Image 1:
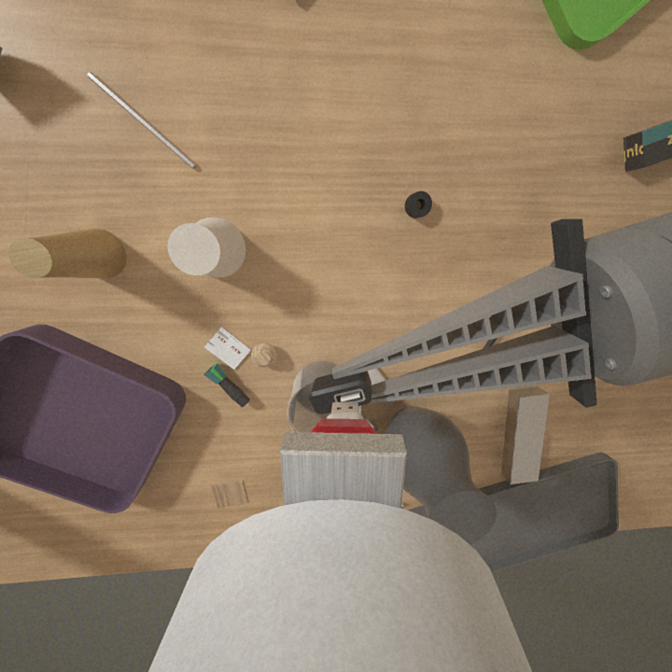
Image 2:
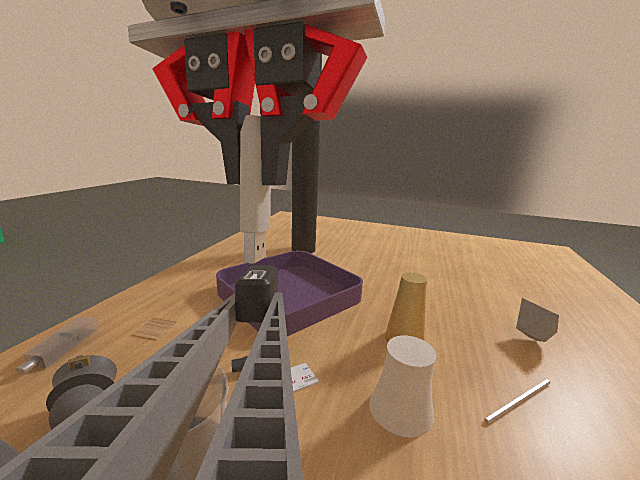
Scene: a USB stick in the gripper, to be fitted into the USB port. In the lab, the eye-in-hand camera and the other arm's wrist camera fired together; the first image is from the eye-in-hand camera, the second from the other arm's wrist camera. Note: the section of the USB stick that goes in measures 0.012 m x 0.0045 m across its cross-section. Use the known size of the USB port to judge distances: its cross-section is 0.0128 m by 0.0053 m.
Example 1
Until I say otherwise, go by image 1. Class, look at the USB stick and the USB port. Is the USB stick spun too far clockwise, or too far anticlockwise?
clockwise
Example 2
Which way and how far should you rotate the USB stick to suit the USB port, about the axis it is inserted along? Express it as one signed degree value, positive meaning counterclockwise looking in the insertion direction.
+13°
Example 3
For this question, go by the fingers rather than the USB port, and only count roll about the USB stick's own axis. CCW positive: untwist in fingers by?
-6°
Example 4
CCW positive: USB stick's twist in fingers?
+6°
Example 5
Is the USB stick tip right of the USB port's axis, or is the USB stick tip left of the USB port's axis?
left
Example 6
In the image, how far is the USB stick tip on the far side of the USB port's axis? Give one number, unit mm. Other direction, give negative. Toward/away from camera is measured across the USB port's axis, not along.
1.0
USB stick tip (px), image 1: (345, 405)
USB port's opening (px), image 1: (349, 397)
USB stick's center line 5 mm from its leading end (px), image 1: (345, 411)
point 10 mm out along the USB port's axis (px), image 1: (348, 409)
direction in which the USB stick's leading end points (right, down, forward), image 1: [0.06, -0.32, 0.95]
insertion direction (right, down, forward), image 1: [0.10, -0.36, 0.93]
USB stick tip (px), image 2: (255, 259)
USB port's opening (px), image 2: (255, 274)
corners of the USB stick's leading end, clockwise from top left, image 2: (243, 262), (255, 256), (265, 257), (254, 264)
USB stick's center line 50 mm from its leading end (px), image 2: (256, 128)
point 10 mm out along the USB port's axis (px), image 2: (255, 249)
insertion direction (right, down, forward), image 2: [-0.02, 0.99, 0.14]
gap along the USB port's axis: 5.7 mm
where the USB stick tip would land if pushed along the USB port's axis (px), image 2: (255, 273)
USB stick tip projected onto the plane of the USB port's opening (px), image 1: (346, 399)
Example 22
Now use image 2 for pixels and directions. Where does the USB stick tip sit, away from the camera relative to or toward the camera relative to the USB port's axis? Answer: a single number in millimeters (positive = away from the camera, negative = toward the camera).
1.7
